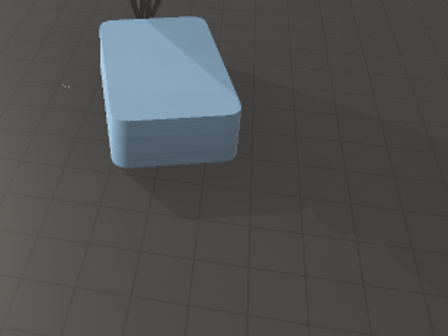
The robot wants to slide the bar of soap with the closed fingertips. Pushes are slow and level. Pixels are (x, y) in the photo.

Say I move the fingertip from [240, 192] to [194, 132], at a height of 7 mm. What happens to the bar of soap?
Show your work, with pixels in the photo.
In the photo, it goes mostly up.
The center of mass is at [162, 84]. Projected to the push's height, it's at [162, 93].
The push's line passes through the center of mass.
Pushing up, through the center of mass, slides it with almost no turn.
Answer: It slides along with almost no turn.
